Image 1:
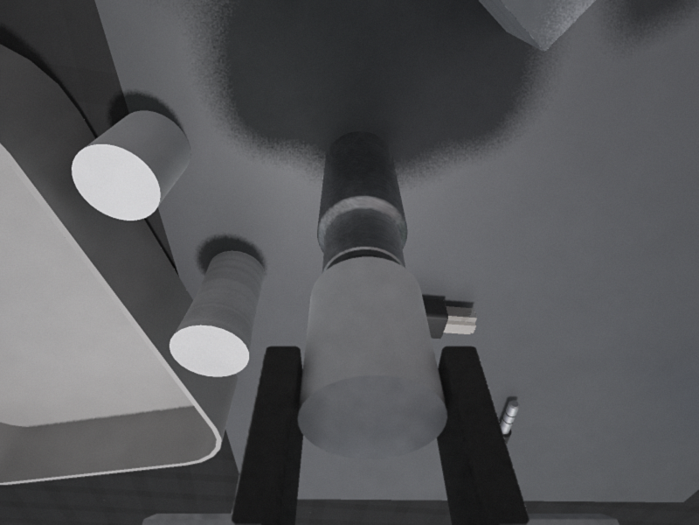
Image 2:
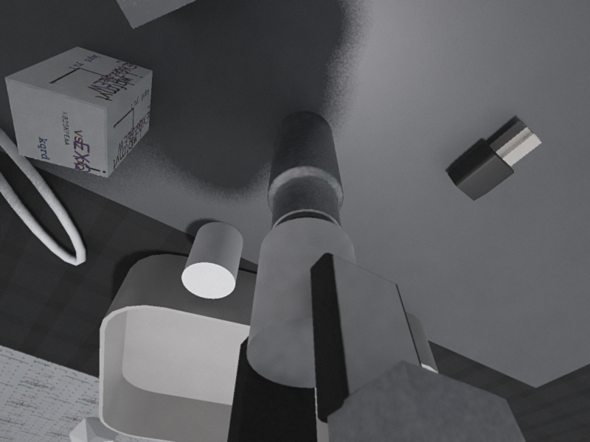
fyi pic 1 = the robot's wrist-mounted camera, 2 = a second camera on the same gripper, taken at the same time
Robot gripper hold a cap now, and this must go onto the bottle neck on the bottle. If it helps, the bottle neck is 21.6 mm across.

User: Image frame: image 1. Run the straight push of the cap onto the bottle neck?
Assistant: Yes. It's lined up and straight, so push it straight on.
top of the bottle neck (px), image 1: [364, 282]
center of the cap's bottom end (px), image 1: [365, 300]
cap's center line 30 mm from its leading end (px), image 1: [371, 413]
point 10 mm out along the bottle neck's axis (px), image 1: [365, 310]
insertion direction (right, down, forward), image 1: [0.00, -0.61, 0.79]
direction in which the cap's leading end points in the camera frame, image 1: [0.00, -0.61, 0.79]
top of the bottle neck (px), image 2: [306, 239]
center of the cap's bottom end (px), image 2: [306, 254]
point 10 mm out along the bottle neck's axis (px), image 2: [306, 262]
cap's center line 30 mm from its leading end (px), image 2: [309, 349]
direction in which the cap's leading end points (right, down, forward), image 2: [0.01, -0.61, 0.79]
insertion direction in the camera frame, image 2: [0.01, -0.61, 0.79]
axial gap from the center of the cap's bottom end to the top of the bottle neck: 0.007 m
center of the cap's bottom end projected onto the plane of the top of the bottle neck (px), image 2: [306, 238]
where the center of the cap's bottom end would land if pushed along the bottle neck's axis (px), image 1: [365, 282]
